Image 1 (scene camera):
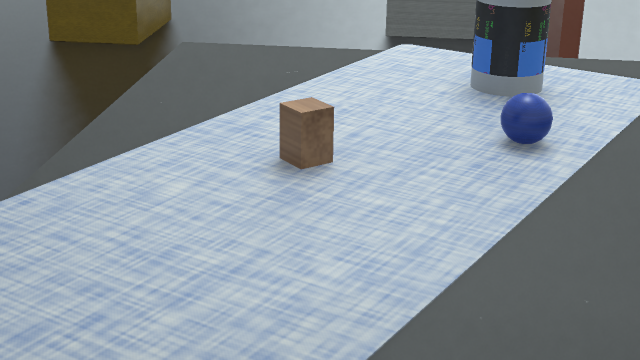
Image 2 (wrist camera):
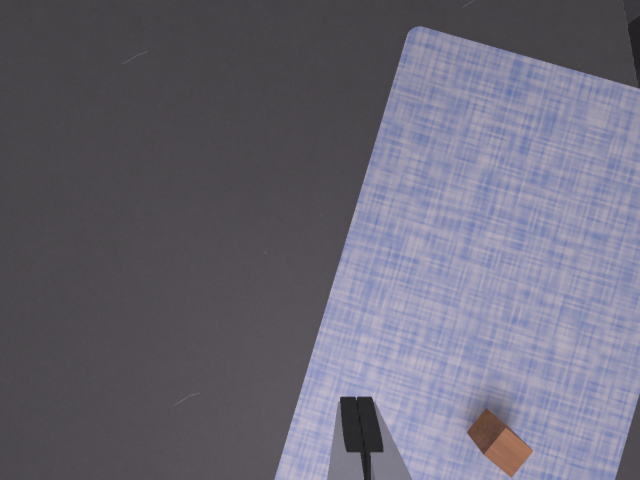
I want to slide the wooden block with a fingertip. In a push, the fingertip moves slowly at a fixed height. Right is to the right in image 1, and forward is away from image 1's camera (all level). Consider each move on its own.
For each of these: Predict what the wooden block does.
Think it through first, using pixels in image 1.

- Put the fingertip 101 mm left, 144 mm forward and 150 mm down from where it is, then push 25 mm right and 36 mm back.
Center of mass: (306, 132)
Path: (280, 109) to (318, 127)
Looking along the push, its line passes 8 mm left of the center of mass.
Pushing on the left turns it clockwise.
Answer: It slides, and turns clockwise by about 55° (seen from above).

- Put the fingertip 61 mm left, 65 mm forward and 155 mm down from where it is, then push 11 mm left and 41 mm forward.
Center of mass: (306, 132)
Path: (346, 160) to (325, 136)
Looking along the push, its line passes 11 mm right of the center of mass.
Pushing on the right turns it counterclockwise.
Answer: It slides, and turns counterclockwise by about 45° (seen from above).

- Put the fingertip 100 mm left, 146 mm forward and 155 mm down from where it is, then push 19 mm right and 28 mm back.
Center of mass: (306, 132)
Path: (282, 115) to (311, 129)
Looking along the push, its line passes 10 mm left of the center of mass.
Pushing on the left turns it clockwise.
Answer: It slides, and turns clockwise by about 25° (seen from above).

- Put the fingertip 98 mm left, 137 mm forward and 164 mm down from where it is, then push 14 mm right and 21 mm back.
Center of mass: (306, 132)
Path: (284, 134) to (306, 145)
Looking along the push, its line passes 6 mm left of the center of mass.
Pushing on the left turns it clockwise.
Answer: It slides, and turns clockwise by about 25° (seen from above).

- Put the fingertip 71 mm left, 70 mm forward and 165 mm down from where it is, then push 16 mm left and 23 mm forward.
Center of mass: (306, 132)
Path: (328, 173) to (301, 159)
Looking along the push, its line passes 9 mm left of the center of mass.
Pushing on the left turns it clockwise.
Answer: It slides, and turns clockwise by about 35° (seen from above).

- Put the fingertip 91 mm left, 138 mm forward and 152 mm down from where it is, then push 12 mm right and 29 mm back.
Center of mass: (306, 132)
Path: (296, 115) to (315, 129)
Looking along the push, its line passes 7 mm left of the center of mass.
Pushing on the left turns it clockwise.
Answer: It slides, and turns clockwise by about 45° (seen from above).
